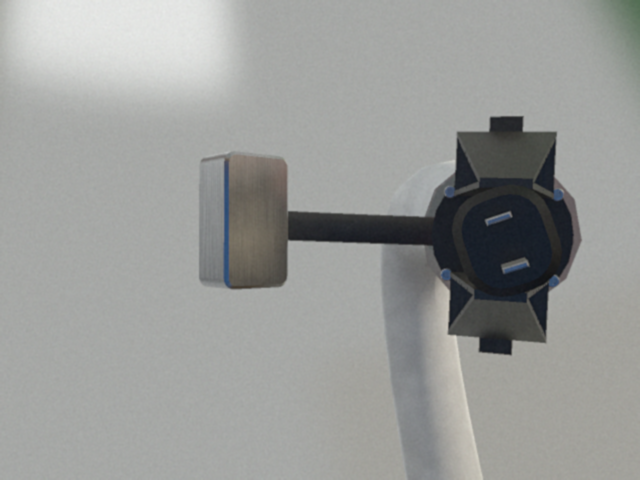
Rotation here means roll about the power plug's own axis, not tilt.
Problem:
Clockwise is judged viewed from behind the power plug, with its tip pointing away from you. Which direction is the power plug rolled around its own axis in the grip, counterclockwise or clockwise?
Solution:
Clockwise
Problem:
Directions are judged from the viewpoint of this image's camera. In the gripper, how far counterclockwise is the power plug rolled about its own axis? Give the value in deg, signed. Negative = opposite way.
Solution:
21
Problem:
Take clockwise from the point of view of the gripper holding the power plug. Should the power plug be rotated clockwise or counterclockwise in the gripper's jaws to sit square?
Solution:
Counterclockwise
